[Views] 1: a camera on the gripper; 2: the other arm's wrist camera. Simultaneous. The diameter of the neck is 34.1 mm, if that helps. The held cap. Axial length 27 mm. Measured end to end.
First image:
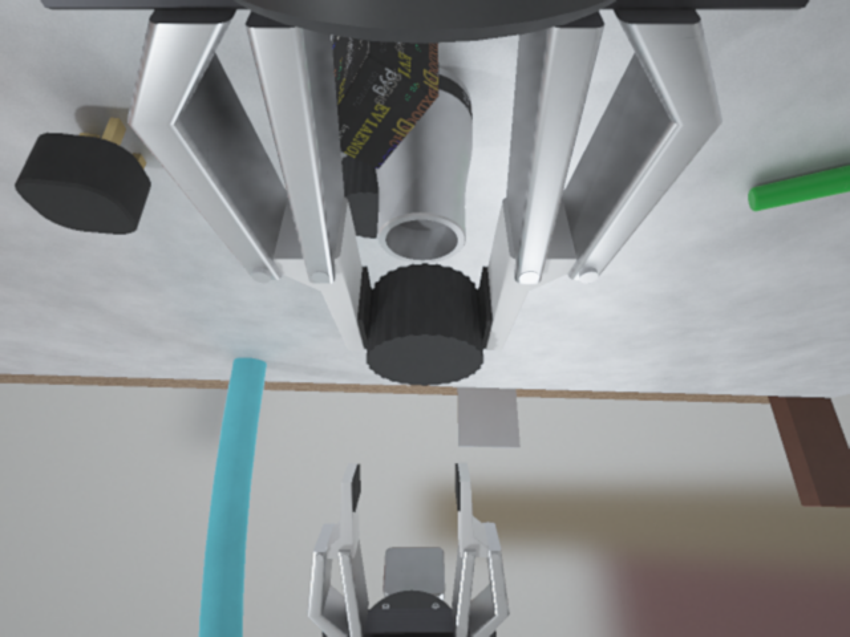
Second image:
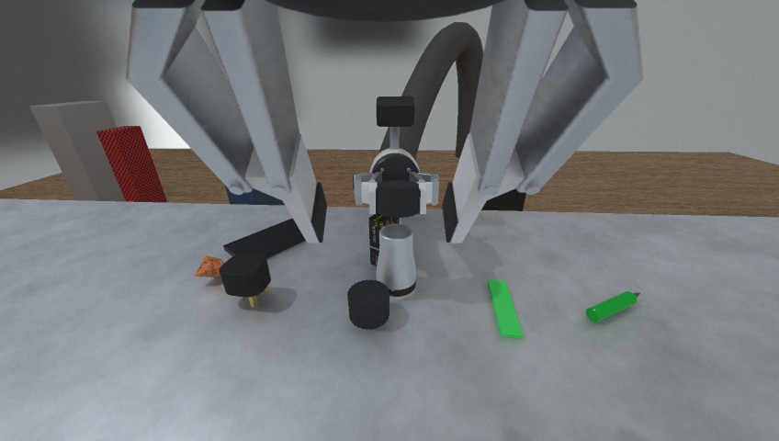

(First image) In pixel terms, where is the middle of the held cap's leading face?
[424, 296]

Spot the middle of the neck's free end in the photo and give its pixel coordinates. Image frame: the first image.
[421, 241]

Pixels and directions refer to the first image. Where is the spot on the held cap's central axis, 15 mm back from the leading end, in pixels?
[424, 332]

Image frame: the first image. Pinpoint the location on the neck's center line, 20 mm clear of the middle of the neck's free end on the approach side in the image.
[421, 288]

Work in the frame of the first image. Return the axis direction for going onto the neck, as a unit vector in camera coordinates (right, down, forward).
[0.01, -0.92, 0.39]

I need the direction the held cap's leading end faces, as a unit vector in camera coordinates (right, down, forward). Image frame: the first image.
[0.00, -0.85, 0.52]

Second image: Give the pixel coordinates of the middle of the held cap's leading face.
[397, 211]

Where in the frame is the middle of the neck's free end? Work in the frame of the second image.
[396, 231]

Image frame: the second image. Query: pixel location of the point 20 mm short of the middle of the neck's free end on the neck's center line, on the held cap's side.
[396, 213]

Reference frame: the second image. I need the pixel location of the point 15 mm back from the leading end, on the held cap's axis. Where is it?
[397, 196]

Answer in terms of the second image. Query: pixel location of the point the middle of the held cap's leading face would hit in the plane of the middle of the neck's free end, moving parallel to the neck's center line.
[397, 232]

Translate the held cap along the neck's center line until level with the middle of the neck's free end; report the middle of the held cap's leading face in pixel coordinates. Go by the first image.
[425, 244]

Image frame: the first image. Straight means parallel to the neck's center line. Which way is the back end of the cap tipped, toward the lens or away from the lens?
Toward the lens

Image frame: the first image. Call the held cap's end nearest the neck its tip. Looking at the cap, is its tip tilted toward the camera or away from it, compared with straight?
away

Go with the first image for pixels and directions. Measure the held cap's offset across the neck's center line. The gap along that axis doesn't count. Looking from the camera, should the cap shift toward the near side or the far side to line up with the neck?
Near side

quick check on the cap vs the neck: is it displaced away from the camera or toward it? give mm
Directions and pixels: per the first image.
away from the camera, 2 mm
